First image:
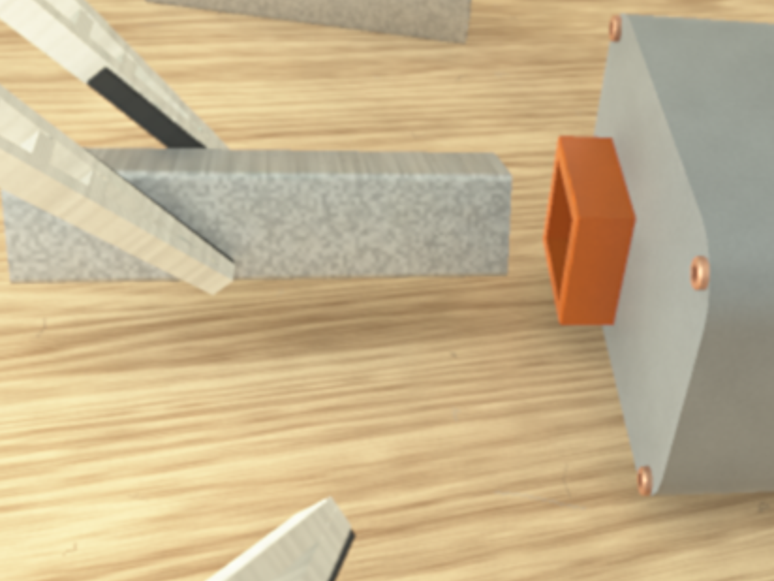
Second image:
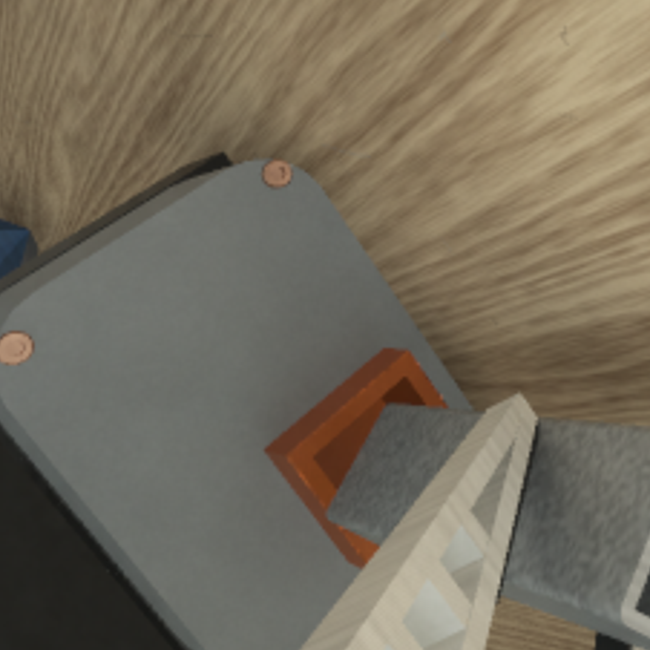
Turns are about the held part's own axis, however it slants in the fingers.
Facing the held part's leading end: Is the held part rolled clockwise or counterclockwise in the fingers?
clockwise
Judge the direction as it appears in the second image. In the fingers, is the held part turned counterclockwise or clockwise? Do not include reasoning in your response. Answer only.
counterclockwise
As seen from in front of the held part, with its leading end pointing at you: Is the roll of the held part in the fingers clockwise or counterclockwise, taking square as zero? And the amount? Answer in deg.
clockwise, 22°
